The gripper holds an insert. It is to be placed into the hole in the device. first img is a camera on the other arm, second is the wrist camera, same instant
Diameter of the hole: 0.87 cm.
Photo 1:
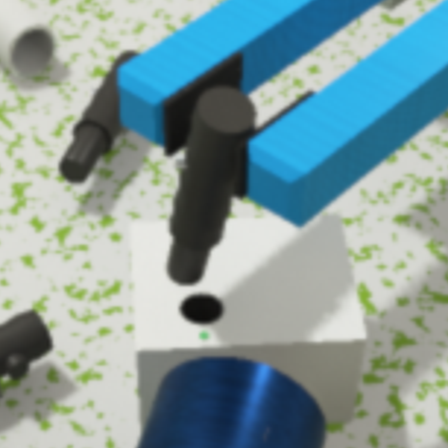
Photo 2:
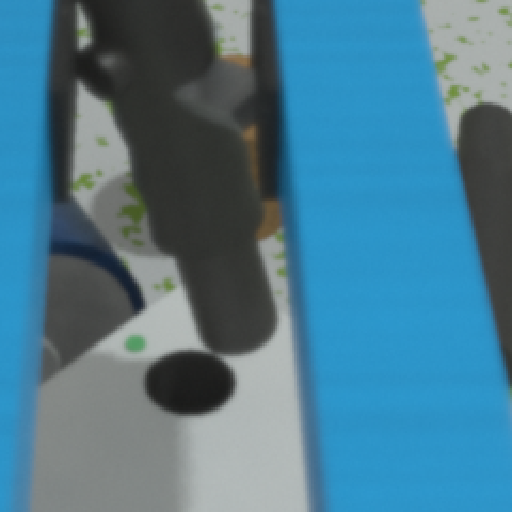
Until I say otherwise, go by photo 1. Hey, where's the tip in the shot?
(184,270)
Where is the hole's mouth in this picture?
(201,308)
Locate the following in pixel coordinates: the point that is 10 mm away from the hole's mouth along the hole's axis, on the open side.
(202,270)
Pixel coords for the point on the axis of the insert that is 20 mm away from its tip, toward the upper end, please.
(202,202)
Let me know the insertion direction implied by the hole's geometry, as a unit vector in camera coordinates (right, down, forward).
[0.00, 0.62, 0.79]
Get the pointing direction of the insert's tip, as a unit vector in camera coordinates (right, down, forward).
[-0.16, 0.47, 0.87]
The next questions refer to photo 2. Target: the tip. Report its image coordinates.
(239,328)
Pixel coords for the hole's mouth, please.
(190,382)
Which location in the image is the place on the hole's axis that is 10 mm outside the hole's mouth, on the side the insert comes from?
(189,301)
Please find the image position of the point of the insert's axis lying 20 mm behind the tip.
(189,159)
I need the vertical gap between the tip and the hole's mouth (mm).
6.9
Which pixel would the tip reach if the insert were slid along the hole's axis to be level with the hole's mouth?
(238,383)
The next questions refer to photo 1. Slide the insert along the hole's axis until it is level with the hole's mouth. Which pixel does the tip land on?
(185,296)
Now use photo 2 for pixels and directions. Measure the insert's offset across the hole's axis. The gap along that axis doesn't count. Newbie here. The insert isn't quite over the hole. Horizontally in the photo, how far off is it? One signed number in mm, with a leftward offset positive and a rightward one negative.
-4.5 mm
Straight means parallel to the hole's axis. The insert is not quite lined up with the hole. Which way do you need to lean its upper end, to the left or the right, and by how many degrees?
To the right, 13°
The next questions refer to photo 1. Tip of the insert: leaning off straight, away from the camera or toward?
Away
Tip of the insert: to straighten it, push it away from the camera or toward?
Toward
